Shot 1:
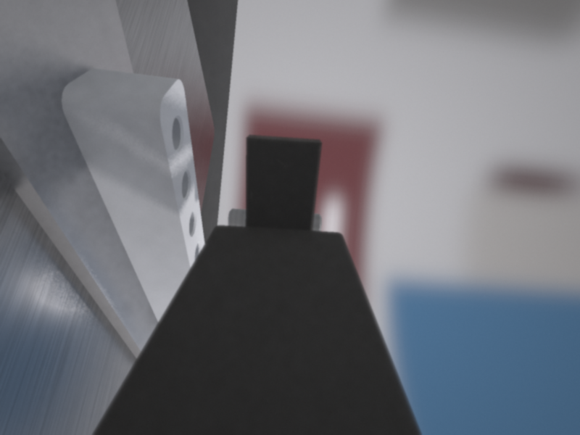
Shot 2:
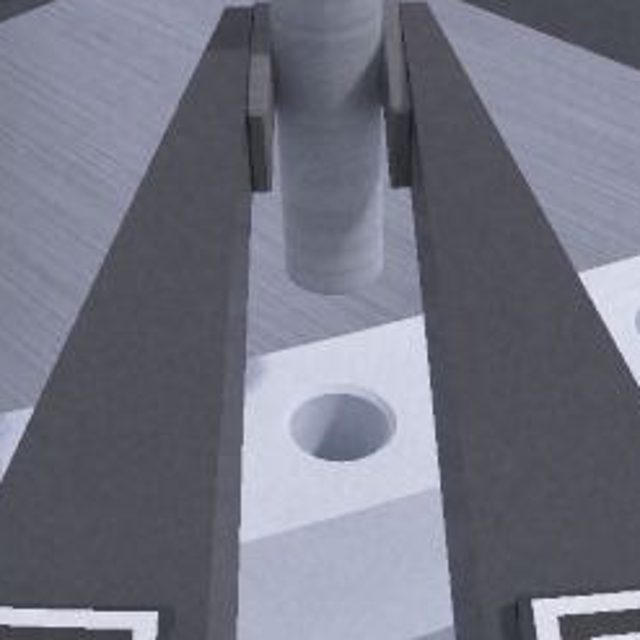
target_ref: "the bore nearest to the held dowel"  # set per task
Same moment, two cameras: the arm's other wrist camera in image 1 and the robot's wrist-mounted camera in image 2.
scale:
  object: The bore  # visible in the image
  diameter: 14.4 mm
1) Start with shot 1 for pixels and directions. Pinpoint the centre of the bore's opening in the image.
(192, 223)

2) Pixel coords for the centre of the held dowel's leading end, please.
(229, 218)

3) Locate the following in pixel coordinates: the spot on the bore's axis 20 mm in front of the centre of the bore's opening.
(226, 226)

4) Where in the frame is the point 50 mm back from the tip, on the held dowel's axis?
(306, 223)

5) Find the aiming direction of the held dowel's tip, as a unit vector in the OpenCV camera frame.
[-1.00, -0.06, -0.03]

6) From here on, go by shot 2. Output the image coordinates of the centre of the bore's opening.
(339, 421)

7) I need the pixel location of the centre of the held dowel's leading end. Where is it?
(333, 270)

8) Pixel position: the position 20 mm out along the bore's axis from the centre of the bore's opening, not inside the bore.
(343, 315)

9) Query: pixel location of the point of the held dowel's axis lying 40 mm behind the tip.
(326, 21)

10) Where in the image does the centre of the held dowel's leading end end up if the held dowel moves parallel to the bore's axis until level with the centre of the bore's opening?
(330, 380)

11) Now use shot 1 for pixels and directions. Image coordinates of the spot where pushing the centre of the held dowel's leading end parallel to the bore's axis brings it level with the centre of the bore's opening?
(196, 216)

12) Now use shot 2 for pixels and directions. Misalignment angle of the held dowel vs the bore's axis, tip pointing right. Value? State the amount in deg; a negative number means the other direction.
+3

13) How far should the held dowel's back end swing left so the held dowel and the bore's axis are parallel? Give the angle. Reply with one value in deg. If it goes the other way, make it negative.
-3

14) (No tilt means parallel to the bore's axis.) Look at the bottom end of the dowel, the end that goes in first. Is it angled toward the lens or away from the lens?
away

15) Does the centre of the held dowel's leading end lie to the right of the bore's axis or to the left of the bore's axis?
Left

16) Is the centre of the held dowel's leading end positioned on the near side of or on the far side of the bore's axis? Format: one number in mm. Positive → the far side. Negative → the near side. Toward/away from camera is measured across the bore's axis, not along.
+8.8

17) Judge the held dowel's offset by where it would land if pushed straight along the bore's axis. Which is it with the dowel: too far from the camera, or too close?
Too far from the camera, 8.8 mm.

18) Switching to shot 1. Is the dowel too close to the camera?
No.

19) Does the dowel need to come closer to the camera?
Yes.
